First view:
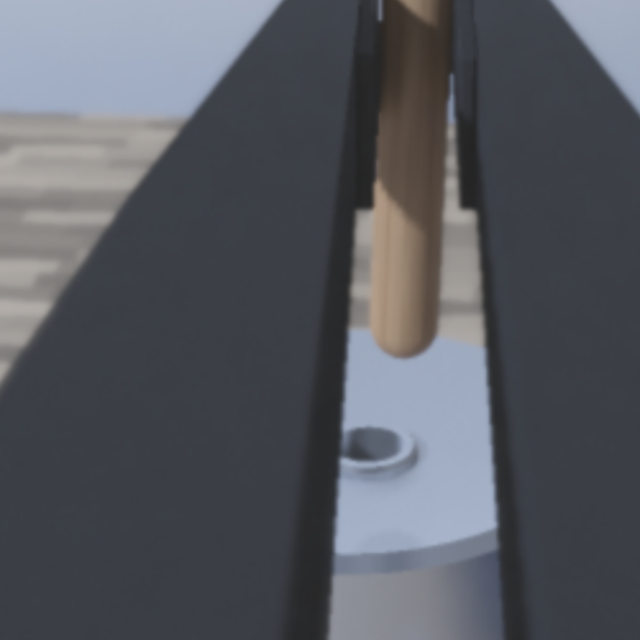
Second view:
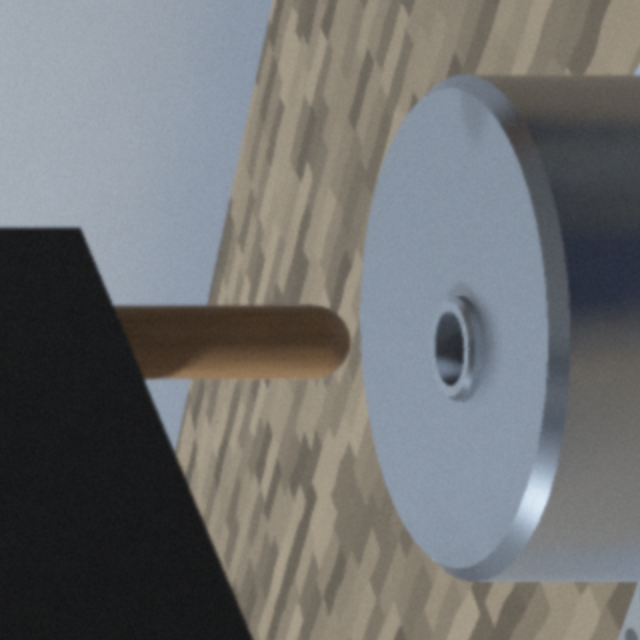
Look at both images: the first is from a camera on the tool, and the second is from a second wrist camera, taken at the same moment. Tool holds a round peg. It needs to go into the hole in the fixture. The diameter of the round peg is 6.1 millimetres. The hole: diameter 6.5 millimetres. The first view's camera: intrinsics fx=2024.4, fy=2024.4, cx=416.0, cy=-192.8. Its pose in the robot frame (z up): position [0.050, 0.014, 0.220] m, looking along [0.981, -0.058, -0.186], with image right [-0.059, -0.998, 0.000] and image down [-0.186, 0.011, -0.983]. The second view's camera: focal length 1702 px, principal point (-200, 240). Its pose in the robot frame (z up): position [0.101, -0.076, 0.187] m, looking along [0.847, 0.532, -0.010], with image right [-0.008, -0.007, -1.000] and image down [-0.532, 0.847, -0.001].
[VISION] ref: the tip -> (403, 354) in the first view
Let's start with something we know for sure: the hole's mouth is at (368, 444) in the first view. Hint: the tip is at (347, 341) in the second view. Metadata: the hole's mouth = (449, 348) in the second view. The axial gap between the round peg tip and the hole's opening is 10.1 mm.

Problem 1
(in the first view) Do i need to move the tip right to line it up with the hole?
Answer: No
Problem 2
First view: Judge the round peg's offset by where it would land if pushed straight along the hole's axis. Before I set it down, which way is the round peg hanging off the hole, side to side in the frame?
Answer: Right
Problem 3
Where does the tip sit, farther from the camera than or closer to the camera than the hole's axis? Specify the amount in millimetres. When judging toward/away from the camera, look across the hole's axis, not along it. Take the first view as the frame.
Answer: Closer, 3.0 mm
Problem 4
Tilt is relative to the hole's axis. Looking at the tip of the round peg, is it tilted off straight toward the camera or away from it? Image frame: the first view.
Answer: Away
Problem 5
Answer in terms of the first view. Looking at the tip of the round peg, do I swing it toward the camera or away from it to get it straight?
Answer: Toward
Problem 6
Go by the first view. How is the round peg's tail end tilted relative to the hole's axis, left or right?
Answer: Right
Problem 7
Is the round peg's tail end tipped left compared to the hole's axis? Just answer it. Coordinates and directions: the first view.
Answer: No
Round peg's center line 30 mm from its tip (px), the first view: (416, 32)
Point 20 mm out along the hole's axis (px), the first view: (367, 235)
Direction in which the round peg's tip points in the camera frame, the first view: [-0.04, 0.97, 0.24]
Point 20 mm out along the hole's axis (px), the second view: (216, 348)
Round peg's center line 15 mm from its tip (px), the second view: (170, 342)
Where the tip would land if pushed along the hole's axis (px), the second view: (469, 341)
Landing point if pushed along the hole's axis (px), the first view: (403, 460)
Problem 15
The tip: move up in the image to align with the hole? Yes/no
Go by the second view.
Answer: No
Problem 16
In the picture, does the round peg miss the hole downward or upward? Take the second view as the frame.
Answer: It misses upward in the picture.
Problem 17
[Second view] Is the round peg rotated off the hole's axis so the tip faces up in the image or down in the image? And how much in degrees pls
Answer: Up, 0.3 degrees
